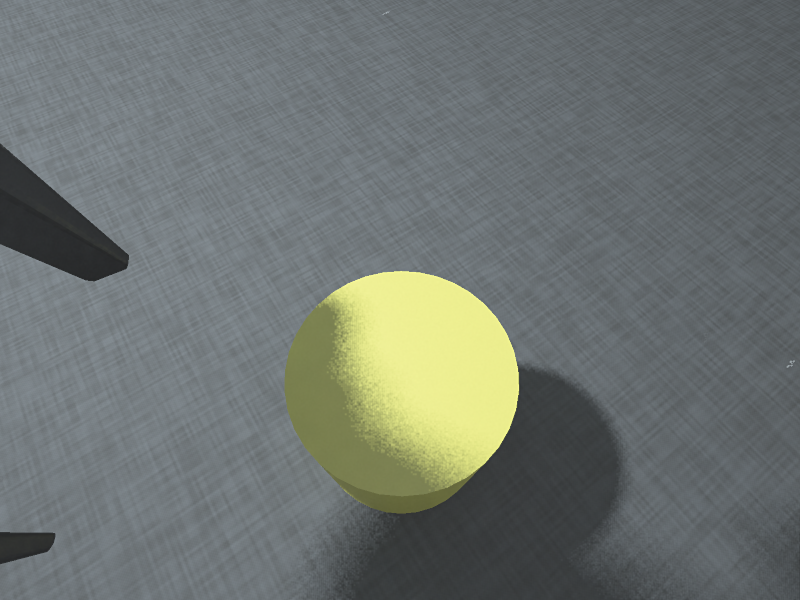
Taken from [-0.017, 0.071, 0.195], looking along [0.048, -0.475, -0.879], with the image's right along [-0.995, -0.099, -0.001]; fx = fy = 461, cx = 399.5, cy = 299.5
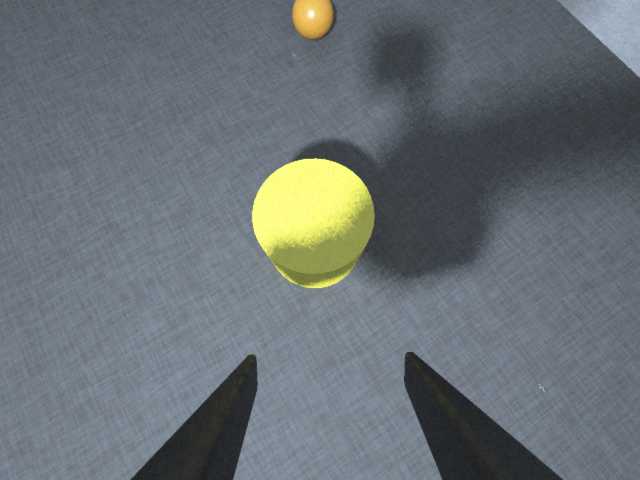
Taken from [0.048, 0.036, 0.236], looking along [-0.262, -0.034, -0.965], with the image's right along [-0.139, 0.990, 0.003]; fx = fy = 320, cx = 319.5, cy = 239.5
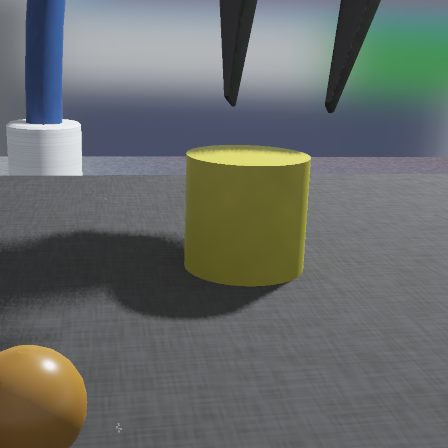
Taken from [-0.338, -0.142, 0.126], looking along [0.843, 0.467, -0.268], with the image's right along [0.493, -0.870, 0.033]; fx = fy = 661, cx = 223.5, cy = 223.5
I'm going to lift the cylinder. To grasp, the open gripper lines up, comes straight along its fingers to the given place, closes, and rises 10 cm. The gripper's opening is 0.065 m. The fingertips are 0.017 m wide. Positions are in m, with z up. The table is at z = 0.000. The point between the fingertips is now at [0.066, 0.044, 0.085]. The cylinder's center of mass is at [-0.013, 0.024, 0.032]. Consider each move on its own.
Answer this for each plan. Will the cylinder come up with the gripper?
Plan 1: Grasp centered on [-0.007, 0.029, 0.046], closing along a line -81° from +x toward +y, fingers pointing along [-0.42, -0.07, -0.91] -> No
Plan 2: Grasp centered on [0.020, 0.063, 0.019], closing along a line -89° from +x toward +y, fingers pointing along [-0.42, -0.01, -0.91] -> No
